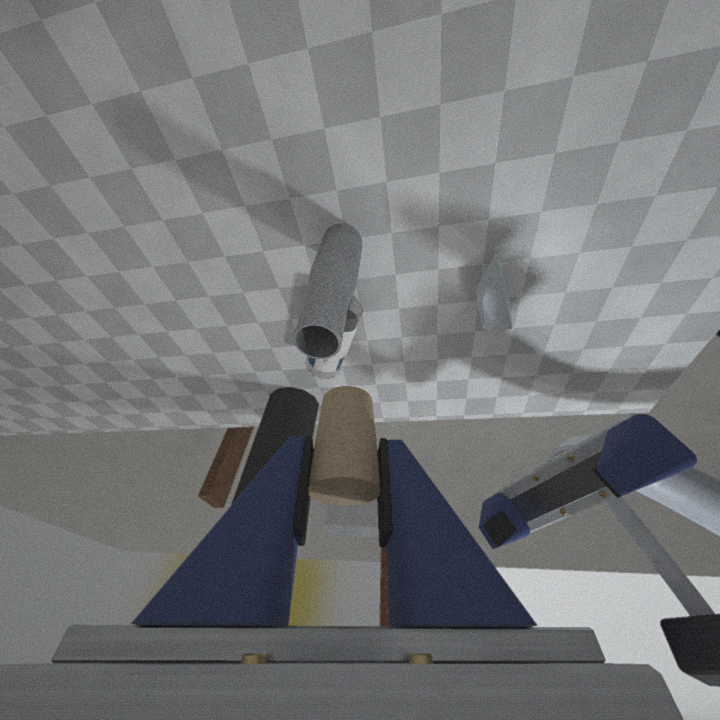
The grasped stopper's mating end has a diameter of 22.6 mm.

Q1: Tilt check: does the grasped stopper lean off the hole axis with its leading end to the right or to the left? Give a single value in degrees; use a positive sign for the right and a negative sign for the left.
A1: -4
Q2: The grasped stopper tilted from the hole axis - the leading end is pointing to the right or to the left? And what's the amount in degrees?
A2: left, 4 deg
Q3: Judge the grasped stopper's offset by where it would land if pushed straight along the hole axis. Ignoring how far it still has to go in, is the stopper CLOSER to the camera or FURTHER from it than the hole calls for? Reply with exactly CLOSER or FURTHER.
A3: CLOSER
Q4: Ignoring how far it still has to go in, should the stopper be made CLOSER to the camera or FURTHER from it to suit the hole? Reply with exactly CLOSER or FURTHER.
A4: FURTHER
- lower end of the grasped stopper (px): x=347, y=401
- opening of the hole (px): x=317, y=342
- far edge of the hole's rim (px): x=315, y=356
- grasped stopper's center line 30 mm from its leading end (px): x=345, y=472
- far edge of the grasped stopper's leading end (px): x=343, y=415
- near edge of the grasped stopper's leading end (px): x=352, y=386
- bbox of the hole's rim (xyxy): [296, 325, 338, 357]
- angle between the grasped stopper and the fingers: 0 deg
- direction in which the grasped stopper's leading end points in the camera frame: [0.00, -0.71, 0.70]
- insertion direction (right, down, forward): [0.07, -0.71, 0.70]
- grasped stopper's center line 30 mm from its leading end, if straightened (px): x=338, y=472
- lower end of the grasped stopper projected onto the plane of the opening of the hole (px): x=356, y=331
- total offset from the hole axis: 23 mm
